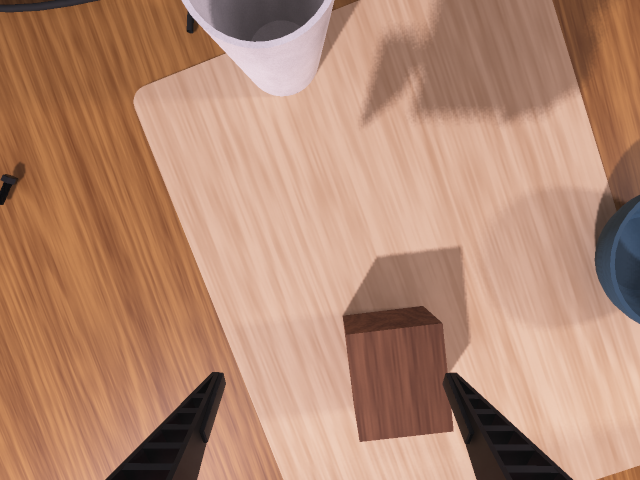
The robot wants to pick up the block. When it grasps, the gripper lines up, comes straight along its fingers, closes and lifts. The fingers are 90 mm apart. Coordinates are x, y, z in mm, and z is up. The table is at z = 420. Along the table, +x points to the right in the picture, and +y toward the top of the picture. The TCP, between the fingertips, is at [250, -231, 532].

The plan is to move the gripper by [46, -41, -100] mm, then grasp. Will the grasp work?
Yes.
